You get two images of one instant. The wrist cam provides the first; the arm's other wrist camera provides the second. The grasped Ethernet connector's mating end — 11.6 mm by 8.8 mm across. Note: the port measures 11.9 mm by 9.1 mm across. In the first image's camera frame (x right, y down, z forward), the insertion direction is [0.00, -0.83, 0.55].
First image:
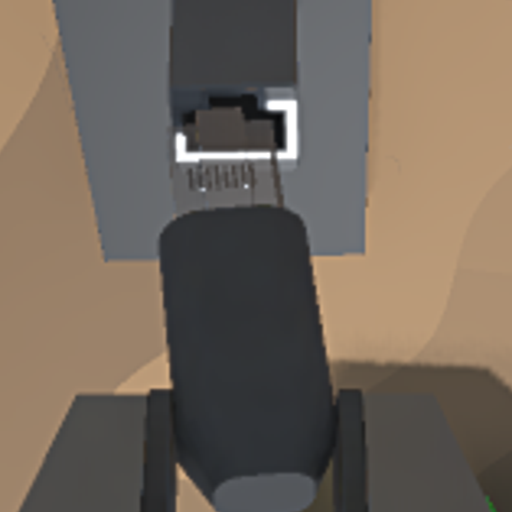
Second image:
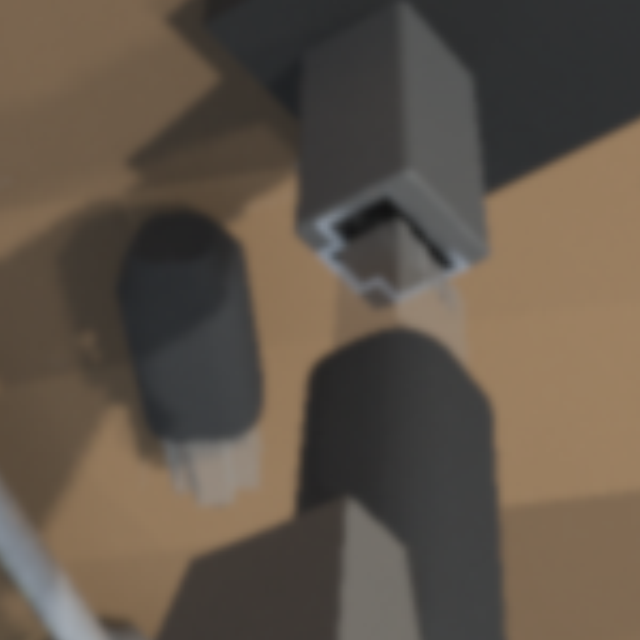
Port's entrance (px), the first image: (235, 131)
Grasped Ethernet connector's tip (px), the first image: (219, 142)
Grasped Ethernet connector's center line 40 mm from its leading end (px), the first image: (257, 441)
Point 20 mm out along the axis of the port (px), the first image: (234, 267)
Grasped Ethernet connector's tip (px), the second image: (402, 271)
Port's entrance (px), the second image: (393, 245)
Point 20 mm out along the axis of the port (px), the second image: (398, 428)
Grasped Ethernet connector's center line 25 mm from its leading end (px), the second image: (398, 494)
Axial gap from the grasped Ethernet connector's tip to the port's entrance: 1.8 mm
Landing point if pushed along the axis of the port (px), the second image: (402, 256)
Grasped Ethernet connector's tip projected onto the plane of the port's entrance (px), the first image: (219, 130)
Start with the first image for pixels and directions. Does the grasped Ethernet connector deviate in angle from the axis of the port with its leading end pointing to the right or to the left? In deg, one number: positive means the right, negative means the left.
-6
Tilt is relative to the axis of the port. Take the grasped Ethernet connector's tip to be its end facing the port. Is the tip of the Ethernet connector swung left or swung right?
It's swung left.
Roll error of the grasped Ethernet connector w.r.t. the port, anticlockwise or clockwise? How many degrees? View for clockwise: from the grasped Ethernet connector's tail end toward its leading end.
Clockwise, 2°
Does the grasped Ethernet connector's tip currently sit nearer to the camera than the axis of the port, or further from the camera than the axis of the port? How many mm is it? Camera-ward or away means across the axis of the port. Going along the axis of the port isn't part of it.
0.0 mm
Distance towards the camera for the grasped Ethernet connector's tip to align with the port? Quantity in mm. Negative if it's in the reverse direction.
0.0
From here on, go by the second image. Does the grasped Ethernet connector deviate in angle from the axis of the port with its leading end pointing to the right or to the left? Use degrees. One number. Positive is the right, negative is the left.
2
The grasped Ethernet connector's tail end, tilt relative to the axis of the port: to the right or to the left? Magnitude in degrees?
Left, 2°
